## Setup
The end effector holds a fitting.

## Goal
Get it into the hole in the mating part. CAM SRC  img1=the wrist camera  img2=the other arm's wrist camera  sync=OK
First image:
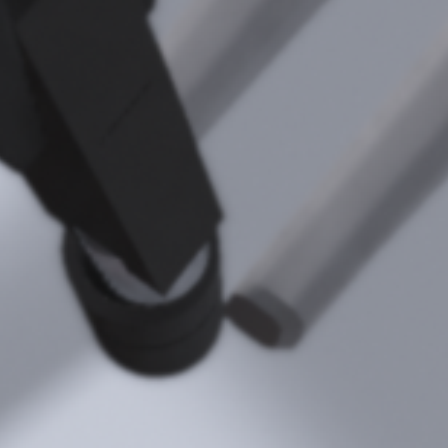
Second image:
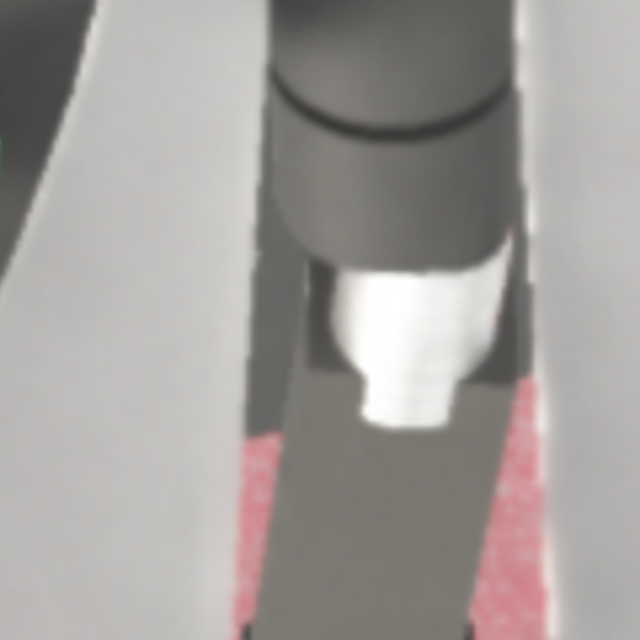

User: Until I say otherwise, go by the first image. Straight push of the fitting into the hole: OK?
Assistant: Not yet. Tilt the fitting's tail end 6.6° to the right and 5.0° toward the bottom of the picture, pivoting on its leading end. Move the fitting 1 mm to the left and 1 mm toward the top of the picture. Then slide it straight in.

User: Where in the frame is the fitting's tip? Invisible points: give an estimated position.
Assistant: (154, 251)

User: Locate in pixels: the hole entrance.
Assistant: (140, 246)

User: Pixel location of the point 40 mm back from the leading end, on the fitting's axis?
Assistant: (29, 15)

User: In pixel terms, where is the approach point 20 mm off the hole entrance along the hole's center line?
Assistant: (122, 174)

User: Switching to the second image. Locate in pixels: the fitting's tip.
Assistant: (432, 213)

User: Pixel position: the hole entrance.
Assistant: (399, 180)

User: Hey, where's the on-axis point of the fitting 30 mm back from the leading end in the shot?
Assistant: (361, 596)

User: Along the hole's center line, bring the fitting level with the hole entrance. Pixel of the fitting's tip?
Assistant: (431, 178)

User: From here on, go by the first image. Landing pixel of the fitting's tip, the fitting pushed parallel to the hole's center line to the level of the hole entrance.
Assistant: (156, 259)
